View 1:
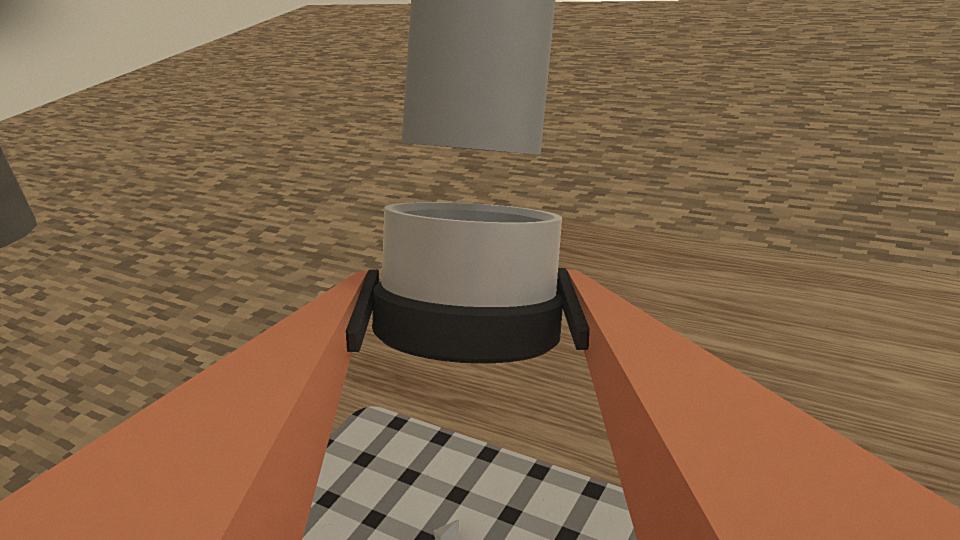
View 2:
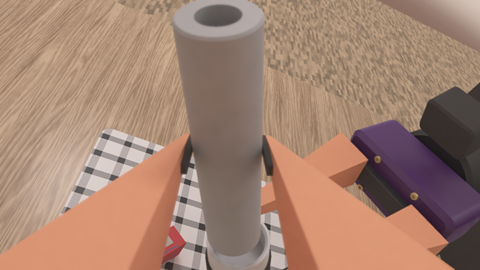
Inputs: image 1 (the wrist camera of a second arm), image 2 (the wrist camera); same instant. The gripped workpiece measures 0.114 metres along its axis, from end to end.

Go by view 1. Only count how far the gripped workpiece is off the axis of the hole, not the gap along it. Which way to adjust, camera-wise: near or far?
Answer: Near.
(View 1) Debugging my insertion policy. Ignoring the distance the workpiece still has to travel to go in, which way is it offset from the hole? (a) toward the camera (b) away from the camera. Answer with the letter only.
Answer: b
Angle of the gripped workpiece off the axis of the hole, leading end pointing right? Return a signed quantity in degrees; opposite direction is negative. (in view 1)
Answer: -1
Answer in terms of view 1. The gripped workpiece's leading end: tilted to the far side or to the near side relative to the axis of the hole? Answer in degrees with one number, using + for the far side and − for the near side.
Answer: -1
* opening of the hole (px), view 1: (473, 211)
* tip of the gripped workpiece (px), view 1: (471, 148)
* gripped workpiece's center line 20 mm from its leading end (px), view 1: (479, 41)
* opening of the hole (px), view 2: (238, 239)
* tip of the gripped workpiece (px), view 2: (233, 231)
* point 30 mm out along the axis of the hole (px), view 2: (238, 206)
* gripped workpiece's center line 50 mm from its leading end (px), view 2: (228, 164)
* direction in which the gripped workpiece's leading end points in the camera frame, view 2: [0.03, 0.72, 0.69]
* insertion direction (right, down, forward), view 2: [-0.01, 0.72, 0.70]
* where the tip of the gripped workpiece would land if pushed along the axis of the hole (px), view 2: (233, 243)
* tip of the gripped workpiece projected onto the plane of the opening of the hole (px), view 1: (467, 209)
